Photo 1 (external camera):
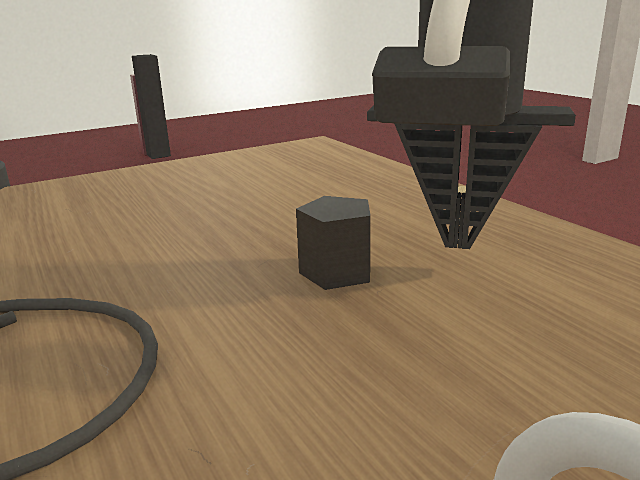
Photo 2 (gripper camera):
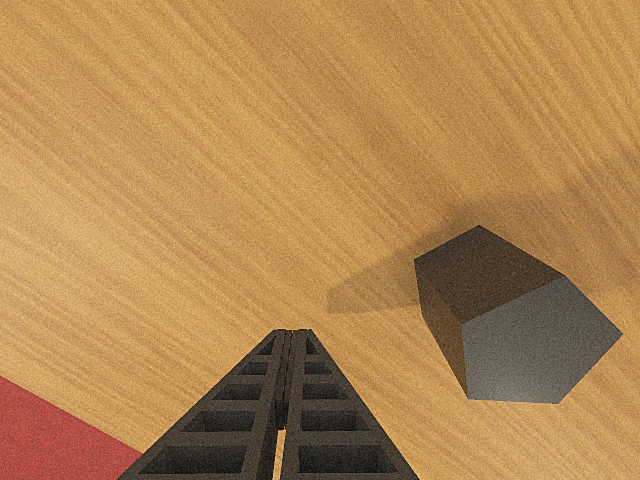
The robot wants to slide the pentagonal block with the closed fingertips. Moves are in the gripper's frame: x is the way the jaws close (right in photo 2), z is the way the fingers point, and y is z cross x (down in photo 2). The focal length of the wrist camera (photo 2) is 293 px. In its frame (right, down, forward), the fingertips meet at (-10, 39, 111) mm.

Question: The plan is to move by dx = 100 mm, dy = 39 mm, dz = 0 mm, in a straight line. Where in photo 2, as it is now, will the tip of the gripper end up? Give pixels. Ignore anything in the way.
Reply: (529, 415)

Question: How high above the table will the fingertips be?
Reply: 17 mm

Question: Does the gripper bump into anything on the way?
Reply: No
